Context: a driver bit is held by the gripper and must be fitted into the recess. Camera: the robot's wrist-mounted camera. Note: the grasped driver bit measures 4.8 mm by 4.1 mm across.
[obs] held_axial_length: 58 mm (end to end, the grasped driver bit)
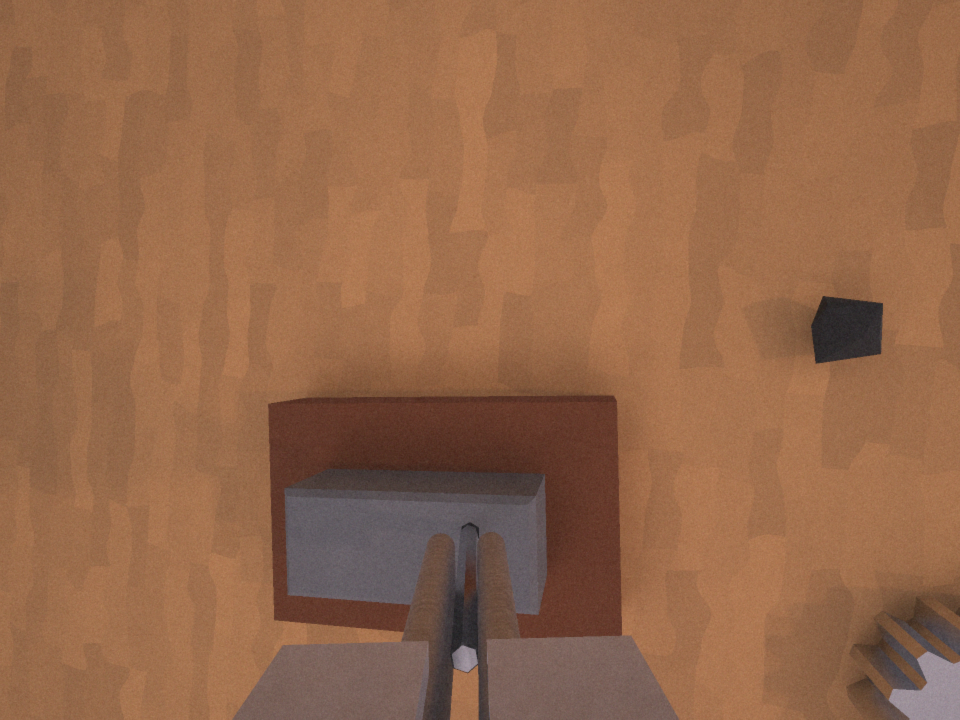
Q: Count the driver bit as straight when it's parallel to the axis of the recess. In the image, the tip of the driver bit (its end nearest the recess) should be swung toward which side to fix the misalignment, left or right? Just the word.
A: right
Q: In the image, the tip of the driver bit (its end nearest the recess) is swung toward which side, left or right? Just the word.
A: left
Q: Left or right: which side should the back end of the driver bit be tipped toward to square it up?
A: Left
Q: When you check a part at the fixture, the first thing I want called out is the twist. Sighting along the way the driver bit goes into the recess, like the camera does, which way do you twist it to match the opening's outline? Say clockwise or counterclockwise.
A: clockwise
